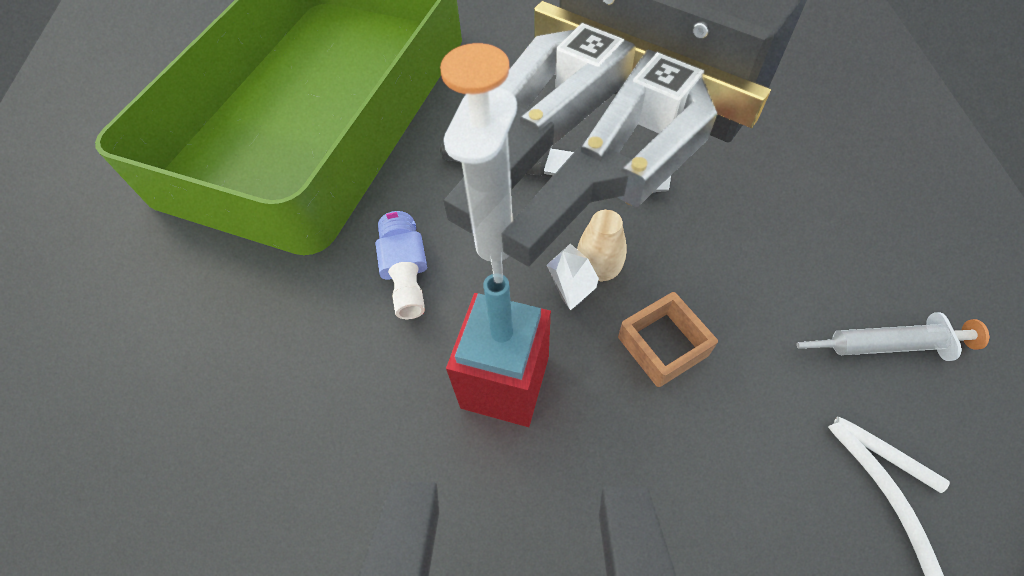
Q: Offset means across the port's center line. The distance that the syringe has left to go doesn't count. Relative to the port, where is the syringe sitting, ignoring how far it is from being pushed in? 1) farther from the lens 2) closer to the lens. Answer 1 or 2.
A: 1
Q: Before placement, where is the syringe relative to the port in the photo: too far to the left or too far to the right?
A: It's too far to the right.
